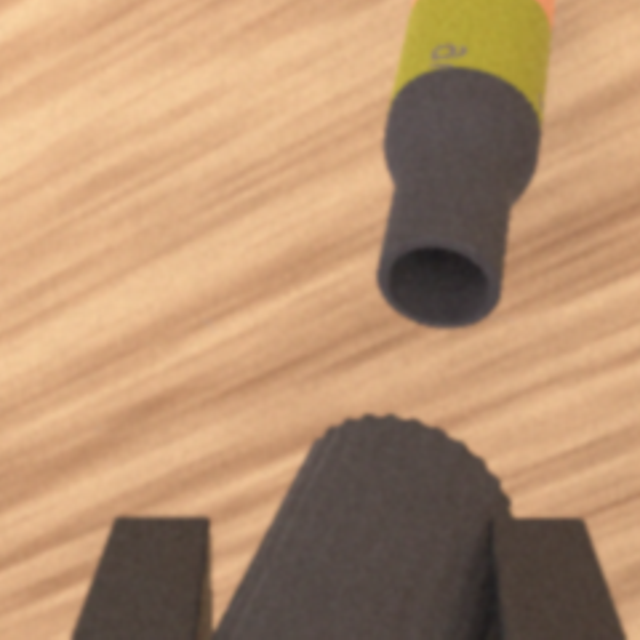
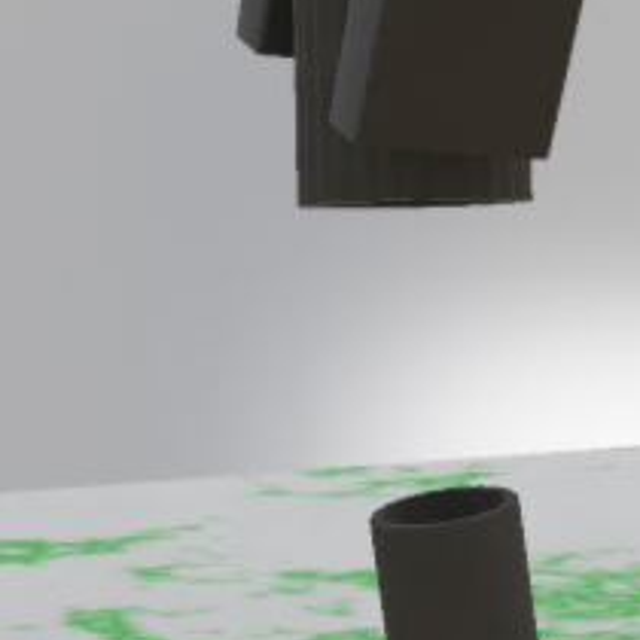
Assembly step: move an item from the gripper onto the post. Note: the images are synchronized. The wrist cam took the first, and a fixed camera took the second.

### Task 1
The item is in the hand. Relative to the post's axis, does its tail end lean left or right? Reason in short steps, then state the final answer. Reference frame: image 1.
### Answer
Leading end at [407, 507]
10 mm back along its center line: [367, 601]
If it were straight, that would be at [389, 621]
The difference has a component of 24.4 px left
At about 13.42 px/mm, that's 24.4 / 13.42 = 1.8 mm
Its tail end leans asin(1.8 / 10) = 10° that way, so its leading end points right
=> left
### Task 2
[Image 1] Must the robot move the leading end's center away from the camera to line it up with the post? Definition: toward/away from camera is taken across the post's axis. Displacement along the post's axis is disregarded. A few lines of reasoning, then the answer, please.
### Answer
Image 1: leading end at [407, 507], post at [438, 285]
Image 2: leading end at [416, 203], post at [444, 506]
Let g be the gap along the axis, d the offset away from image 1's camera, and s the offset to the right in image 1
s ≈ 0.4 mm
In image 1 it looks 17.4 mm out along the axis: 0.72 g + 0.69 d = 17.4
In image 2 it looks 1.0 mm across the axis (right is positive): -0.99 d + 0.17 s = 1.0
Solving: g = 25.1 mm, d = -0.9 mm
=> yes
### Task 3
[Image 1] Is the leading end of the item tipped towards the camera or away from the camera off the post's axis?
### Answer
away
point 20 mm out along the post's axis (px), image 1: [409, 461]
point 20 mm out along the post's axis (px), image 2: [411, 267]
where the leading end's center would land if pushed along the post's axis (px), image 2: [456, 504]
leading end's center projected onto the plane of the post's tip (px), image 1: [443, 279]
